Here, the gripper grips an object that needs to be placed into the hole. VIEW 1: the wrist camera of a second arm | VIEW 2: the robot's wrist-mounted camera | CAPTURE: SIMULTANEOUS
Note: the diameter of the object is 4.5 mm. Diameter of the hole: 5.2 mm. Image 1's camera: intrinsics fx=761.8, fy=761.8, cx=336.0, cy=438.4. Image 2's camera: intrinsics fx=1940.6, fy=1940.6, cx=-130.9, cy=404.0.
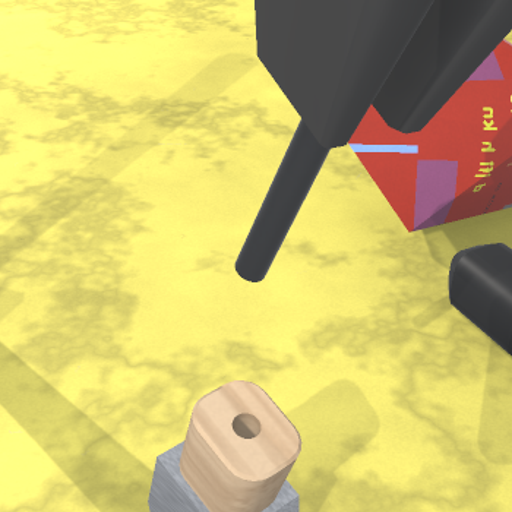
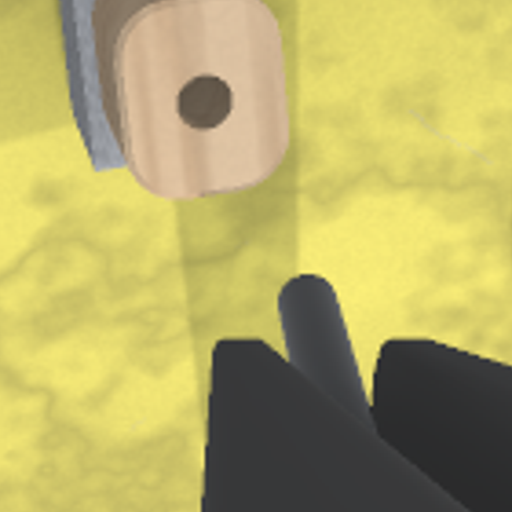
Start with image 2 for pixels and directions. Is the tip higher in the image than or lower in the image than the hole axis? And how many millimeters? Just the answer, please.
Lower, 7 mm

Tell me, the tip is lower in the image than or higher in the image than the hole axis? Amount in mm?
Lower, 7 mm

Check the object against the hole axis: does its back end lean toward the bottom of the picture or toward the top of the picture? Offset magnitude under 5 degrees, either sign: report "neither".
neither

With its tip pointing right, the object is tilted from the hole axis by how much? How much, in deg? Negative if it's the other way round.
8

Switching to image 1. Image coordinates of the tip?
(248, 272)

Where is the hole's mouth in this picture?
(246, 425)

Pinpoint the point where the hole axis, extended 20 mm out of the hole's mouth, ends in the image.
(271, 362)

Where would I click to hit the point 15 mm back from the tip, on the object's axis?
(287, 193)

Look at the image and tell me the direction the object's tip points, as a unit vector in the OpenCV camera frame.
[-0.41, 0.49, 0.77]

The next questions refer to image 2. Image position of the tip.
(306, 299)

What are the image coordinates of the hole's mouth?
(204, 102)

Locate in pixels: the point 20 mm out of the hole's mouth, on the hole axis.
(243, 160)

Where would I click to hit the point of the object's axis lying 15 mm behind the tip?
(322, 363)

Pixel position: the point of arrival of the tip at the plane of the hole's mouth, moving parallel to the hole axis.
(231, 179)

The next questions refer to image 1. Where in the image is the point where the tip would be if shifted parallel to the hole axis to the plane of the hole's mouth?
(212, 398)

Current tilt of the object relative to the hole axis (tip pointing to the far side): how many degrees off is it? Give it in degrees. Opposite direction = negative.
-4

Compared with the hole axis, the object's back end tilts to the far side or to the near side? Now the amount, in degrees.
Far side, 4 degrees
